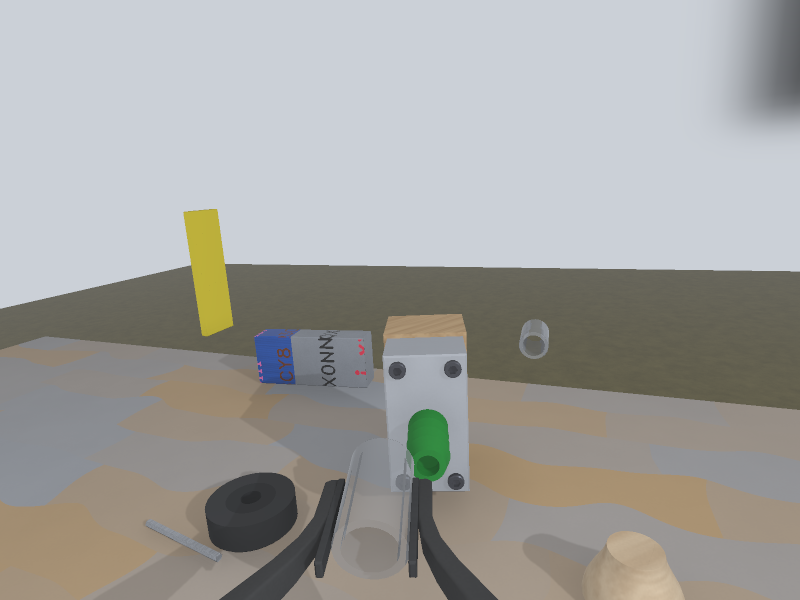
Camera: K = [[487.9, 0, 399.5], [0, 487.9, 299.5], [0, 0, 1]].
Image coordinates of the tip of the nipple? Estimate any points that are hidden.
(428, 466)

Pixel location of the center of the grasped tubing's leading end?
(382, 463)

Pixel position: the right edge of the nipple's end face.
(446, 467)

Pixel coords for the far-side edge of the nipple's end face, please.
(426, 481)

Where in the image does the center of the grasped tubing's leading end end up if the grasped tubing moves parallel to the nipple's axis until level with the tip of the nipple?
(383, 459)

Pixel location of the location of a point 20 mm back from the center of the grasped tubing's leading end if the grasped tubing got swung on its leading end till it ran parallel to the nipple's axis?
(376, 501)

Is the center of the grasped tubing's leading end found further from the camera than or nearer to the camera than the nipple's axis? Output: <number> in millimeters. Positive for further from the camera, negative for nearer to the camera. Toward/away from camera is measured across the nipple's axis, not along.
-1

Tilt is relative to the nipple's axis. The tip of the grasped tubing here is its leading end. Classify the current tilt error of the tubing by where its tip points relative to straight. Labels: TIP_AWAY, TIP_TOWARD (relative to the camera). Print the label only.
TIP_TOWARD

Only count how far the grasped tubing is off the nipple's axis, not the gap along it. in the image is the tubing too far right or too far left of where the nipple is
too far left

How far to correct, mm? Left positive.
-15 mm
